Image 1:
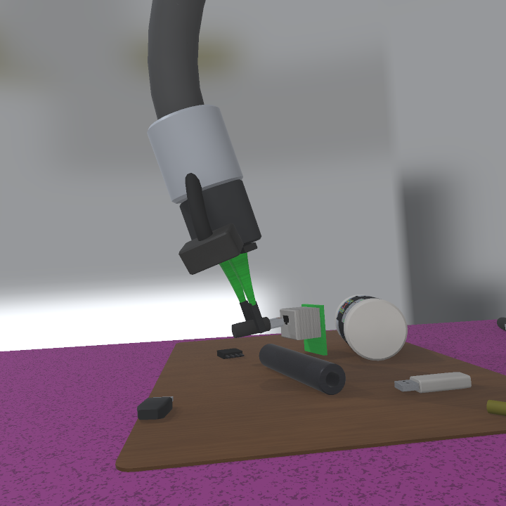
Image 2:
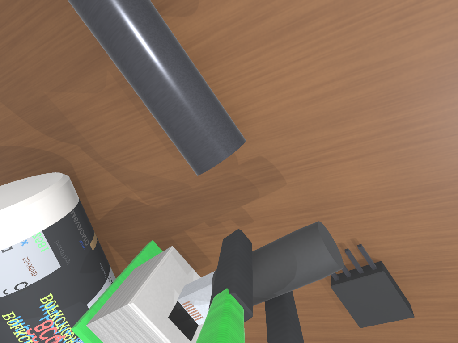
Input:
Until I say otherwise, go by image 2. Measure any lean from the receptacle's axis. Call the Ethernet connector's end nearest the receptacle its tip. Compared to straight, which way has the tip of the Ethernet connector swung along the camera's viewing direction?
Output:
Toward the camera
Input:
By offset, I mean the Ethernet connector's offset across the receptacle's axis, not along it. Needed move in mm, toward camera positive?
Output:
-2 mm
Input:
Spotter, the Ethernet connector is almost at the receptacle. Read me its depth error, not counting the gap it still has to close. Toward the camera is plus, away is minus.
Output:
+2 mm
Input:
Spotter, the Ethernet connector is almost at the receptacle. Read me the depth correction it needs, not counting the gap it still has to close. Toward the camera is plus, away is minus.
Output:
-2 mm
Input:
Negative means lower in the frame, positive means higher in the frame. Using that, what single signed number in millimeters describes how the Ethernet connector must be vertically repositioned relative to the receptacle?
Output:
-4 mm
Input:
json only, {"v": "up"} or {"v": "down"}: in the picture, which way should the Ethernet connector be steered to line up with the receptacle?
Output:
{"v": "down"}
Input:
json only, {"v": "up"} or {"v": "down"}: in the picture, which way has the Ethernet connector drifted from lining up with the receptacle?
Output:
{"v": "up"}
